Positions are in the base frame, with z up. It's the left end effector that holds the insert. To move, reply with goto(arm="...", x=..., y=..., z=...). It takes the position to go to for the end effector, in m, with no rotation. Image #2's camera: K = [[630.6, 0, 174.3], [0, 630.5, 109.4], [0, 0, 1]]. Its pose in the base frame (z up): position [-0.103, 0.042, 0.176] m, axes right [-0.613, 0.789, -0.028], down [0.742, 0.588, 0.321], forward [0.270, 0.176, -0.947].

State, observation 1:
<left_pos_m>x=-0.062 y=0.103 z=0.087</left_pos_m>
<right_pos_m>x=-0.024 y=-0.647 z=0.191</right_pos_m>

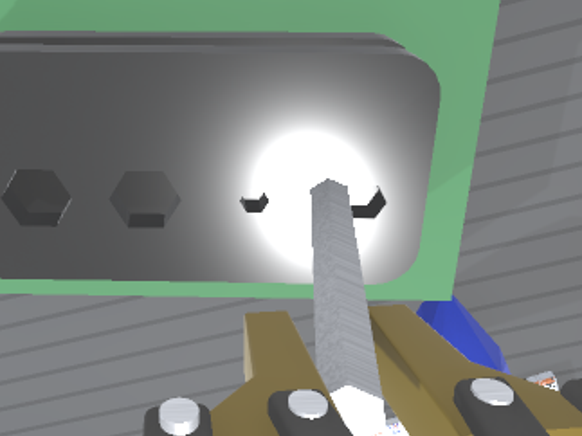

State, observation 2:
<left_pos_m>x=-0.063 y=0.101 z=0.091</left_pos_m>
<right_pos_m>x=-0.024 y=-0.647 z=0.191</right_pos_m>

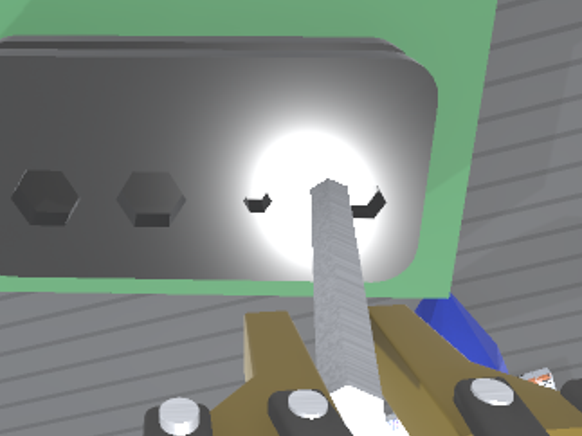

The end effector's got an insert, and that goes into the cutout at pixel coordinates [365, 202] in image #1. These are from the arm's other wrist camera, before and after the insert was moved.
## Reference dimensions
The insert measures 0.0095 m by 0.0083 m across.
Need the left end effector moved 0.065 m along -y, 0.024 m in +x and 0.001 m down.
goto(arm="left", x=-0.039, y=0.036, z=0.090)
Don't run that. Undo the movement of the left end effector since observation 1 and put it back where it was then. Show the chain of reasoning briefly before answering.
Now at x=-0.063 y=0.101 z=0.091
Move by x=0.001 y=0.002 z=-0.004
x: -0.063 + 0.001 = -0.062
y: 0.101 + 0.002 = 0.103
z: 0.091 - 0.004 = 0.087
So: goto(arm="left", x=-0.062, y=0.103, z=0.087)
